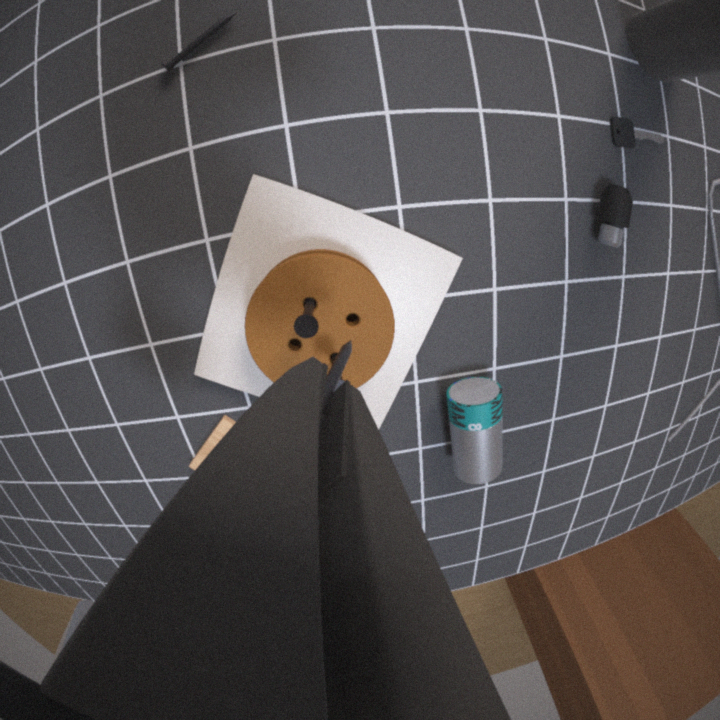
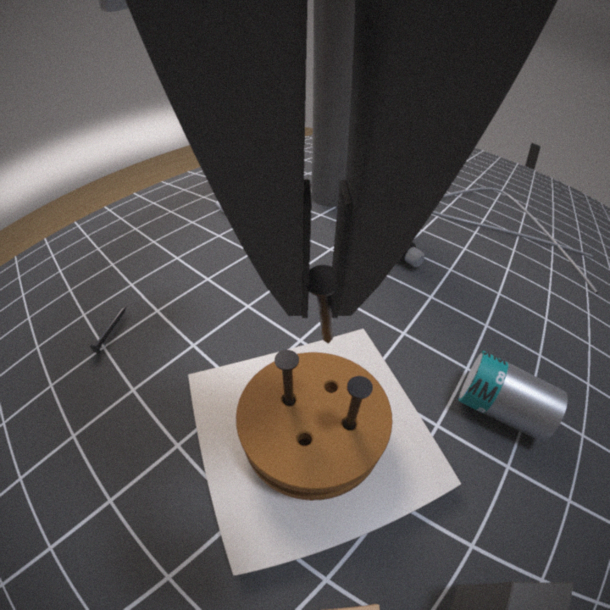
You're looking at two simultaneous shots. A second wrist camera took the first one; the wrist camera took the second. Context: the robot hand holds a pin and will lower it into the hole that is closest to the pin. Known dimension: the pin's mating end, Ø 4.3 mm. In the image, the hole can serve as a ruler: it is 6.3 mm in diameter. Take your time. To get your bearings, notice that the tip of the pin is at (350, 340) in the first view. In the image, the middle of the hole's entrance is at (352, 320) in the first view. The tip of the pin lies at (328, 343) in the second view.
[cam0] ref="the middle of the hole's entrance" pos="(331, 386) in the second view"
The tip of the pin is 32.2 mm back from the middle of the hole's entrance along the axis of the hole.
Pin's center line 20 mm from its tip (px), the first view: (336, 370)
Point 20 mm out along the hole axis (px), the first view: (355, 335)
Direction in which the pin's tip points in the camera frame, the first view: [0.22, -0.55, 0.81]
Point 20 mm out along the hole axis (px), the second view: (334, 361)
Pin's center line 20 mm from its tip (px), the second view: (326, 321)
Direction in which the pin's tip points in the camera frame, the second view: [0.10, 0.47, 0.88]
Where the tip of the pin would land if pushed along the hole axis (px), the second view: (323, 386)
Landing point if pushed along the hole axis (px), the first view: (346, 315)

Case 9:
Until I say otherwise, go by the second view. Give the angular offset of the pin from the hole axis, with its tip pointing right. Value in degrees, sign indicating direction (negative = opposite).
3

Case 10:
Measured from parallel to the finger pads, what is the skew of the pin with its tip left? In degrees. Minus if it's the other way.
-7

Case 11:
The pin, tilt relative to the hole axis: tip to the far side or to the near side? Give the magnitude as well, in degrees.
20° to the far side

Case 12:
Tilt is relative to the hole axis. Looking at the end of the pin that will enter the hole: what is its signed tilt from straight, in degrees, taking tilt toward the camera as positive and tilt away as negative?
-20°

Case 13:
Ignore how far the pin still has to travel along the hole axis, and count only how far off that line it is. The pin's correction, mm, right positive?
3.6 mm

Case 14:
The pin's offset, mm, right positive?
-3.6 mm

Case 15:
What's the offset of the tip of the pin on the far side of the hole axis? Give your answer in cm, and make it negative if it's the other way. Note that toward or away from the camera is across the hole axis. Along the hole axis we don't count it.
-0.07

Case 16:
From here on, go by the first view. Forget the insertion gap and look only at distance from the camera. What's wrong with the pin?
Too close to the camera.

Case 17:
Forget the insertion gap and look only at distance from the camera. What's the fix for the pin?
Move it away from the camera.

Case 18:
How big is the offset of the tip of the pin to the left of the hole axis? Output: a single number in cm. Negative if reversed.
0.24

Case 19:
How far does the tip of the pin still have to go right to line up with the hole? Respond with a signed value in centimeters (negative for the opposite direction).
0.24
